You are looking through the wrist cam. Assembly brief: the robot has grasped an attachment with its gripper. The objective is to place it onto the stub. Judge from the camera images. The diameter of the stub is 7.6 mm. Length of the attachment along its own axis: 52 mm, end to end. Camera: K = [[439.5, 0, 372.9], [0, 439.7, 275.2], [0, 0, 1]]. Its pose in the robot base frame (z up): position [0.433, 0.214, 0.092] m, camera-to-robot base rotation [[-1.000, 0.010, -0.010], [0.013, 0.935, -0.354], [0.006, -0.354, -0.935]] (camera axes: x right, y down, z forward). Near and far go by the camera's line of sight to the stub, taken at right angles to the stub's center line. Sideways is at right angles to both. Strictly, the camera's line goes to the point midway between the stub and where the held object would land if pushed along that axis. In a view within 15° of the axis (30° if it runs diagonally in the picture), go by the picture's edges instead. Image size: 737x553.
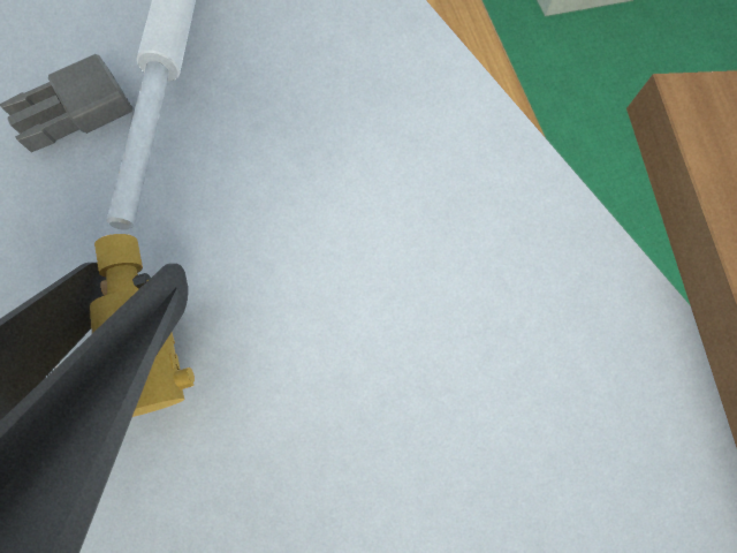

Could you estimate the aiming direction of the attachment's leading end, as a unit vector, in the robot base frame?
[0.29, -0.95, 0.10]
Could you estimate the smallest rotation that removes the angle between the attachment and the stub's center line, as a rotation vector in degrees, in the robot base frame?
[6, 0, -19]
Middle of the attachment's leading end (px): [116, 241]
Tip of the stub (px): [119, 225]
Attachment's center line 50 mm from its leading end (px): [145, 403]
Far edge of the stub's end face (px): [118, 229]
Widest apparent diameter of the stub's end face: 21 px
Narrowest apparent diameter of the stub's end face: 7 px
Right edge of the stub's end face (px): [129, 228]
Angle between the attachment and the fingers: 50°
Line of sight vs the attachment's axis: 65°
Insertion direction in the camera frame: [0.01, -0.94, 0.35]
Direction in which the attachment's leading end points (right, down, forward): [-0.30, -0.92, 0.24]
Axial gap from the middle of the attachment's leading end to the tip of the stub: 5.3 mm
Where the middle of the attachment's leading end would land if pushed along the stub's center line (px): [120, 226]
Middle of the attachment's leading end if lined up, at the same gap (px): [115, 241]
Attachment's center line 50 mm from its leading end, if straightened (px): [75, 411]
